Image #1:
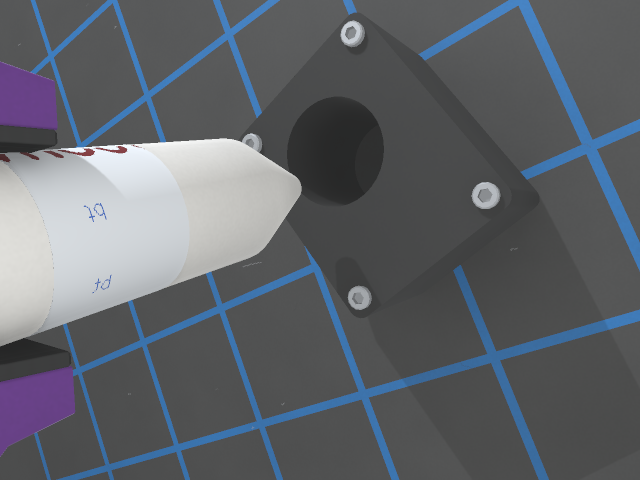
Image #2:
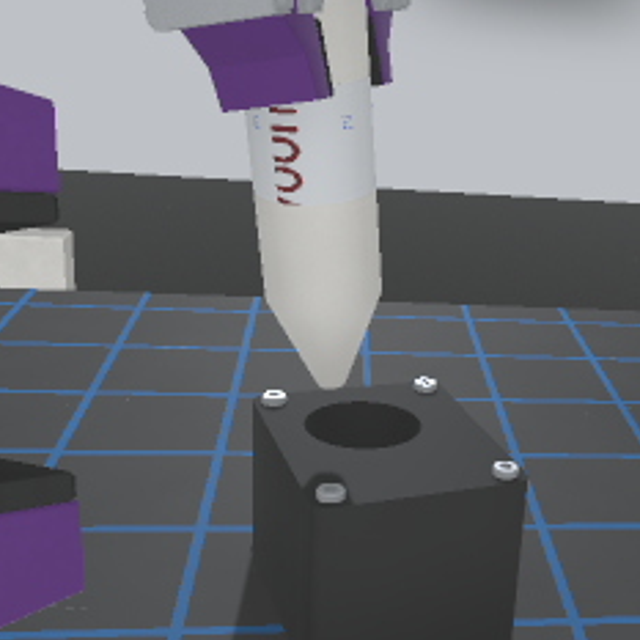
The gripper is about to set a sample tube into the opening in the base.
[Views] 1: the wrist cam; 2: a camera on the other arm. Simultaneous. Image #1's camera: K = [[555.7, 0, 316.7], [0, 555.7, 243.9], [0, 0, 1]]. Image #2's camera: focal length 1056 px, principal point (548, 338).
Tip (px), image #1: (290, 187)
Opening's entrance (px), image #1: (333, 152)
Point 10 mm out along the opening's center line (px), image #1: (316, 149)
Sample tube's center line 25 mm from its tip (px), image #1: (231, 199)
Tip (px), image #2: (331, 382)
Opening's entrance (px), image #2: (363, 424)
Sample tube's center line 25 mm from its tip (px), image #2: (324, 295)
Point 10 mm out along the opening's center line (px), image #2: (364, 390)
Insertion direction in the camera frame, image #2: [-0.10, 0.94, 0.32]
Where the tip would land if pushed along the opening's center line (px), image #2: (329, 435)
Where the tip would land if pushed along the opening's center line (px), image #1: (317, 189)
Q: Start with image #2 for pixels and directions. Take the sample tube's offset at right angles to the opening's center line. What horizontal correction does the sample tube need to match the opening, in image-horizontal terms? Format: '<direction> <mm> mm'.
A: right 8.8 mm
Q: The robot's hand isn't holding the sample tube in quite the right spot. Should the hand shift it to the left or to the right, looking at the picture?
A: It should shift it to the right.
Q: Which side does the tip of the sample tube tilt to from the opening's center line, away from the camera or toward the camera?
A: Away
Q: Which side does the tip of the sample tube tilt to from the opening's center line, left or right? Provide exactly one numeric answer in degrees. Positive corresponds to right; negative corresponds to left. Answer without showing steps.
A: 6
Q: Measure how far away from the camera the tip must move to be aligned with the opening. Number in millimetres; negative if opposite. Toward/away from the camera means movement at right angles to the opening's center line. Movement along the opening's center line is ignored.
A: 8.0
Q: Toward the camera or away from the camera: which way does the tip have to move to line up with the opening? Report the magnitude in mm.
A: 8.0 mm away
